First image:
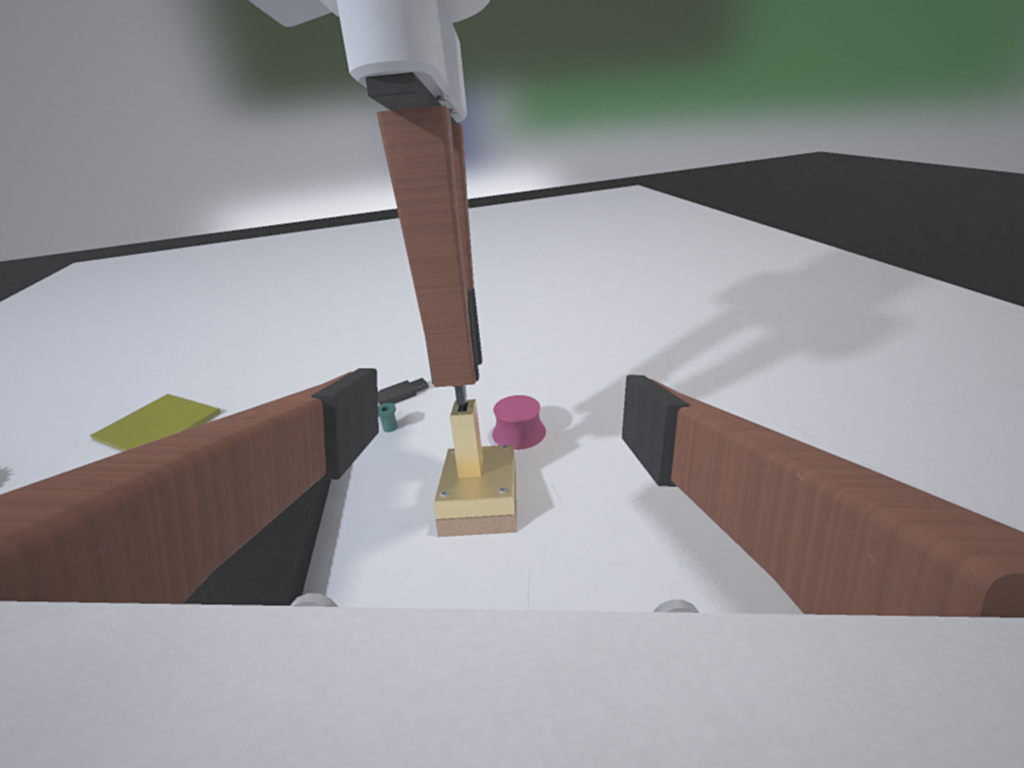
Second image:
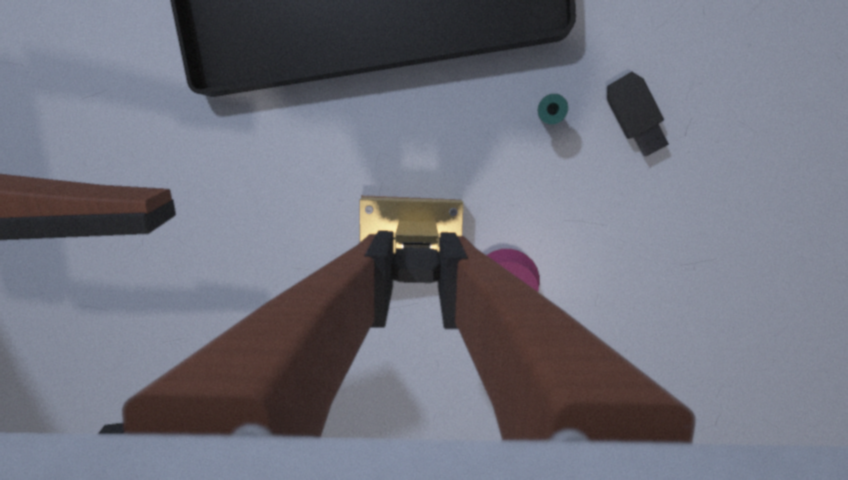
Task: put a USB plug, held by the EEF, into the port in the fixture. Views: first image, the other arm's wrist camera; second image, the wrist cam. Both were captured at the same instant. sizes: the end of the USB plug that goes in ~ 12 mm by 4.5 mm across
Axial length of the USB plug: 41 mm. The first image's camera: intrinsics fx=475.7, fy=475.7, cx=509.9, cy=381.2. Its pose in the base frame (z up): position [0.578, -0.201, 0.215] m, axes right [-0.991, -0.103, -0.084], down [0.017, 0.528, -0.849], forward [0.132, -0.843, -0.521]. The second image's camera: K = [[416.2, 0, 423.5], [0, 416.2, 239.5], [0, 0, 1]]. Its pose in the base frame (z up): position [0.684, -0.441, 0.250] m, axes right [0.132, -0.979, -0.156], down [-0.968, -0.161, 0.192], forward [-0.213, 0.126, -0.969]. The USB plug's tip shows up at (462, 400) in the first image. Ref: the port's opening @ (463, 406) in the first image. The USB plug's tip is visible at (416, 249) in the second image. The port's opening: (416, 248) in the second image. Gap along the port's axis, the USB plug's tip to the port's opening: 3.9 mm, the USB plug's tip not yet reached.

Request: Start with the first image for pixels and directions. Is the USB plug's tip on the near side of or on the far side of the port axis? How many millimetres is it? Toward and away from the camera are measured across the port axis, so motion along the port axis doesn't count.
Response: 0 mm
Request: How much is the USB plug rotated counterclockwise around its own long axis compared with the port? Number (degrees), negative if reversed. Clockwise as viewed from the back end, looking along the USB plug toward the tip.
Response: 0.0
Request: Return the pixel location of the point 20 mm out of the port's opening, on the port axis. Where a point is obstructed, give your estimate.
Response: (458, 373)
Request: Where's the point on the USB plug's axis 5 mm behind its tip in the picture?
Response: (460, 392)
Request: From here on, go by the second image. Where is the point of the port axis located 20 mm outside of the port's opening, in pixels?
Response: (416, 259)
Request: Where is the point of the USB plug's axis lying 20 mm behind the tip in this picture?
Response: (416, 260)
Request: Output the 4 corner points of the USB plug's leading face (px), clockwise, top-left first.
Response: (403, 244), (430, 245), (429, 255), (403, 254)
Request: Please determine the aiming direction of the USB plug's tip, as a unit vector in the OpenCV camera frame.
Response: [-0.01, -0.20, 0.98]
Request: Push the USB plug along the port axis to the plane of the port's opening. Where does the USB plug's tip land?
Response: (416, 248)
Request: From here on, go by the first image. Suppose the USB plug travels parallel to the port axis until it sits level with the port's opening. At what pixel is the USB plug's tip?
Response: (462, 406)
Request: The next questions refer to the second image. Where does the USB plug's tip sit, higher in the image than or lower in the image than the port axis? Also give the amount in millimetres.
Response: 0 mm
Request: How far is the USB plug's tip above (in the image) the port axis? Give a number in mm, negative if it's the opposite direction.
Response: 0
